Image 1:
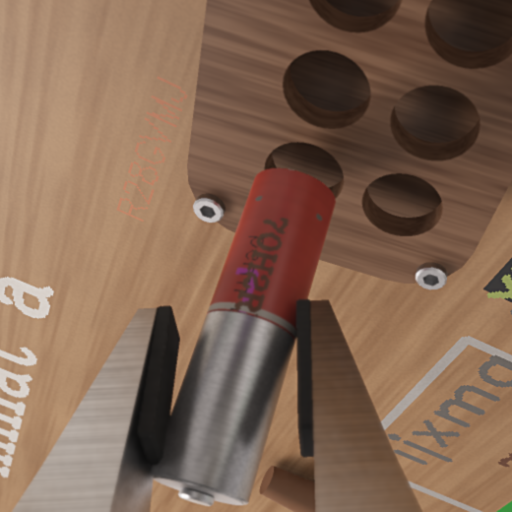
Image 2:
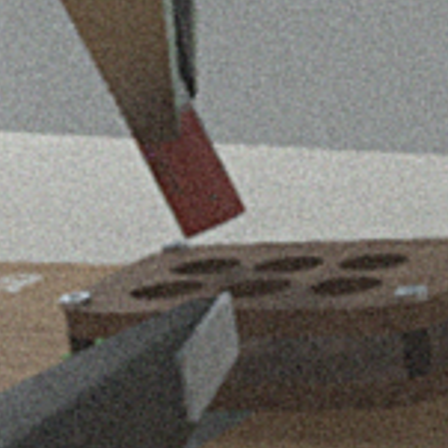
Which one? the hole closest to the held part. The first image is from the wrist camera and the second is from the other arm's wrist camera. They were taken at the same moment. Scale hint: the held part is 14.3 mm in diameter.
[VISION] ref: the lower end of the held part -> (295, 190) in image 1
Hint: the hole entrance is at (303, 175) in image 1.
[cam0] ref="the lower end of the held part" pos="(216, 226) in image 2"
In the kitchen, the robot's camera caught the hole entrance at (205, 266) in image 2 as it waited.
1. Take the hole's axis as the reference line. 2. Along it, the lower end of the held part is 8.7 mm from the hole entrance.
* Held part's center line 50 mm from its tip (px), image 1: (198, 491)
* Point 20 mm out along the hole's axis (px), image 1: (276, 250)
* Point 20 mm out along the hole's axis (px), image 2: (193, 175)
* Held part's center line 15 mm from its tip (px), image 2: (184, 162)
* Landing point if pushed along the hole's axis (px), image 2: (222, 265)
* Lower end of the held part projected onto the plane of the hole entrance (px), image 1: (306, 160)
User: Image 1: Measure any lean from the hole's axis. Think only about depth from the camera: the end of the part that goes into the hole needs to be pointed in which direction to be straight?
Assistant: Away from the camera
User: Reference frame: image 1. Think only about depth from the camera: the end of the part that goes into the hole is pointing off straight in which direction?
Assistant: Toward the camera
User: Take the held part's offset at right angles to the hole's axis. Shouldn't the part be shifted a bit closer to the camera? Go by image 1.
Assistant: No
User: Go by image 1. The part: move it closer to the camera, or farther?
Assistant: Farther
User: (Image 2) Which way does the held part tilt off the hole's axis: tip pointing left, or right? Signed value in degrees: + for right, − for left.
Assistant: 19
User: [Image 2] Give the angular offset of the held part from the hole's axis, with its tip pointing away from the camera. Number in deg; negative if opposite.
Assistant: -9
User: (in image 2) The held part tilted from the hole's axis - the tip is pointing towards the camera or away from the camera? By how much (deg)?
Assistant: Towards, 9°
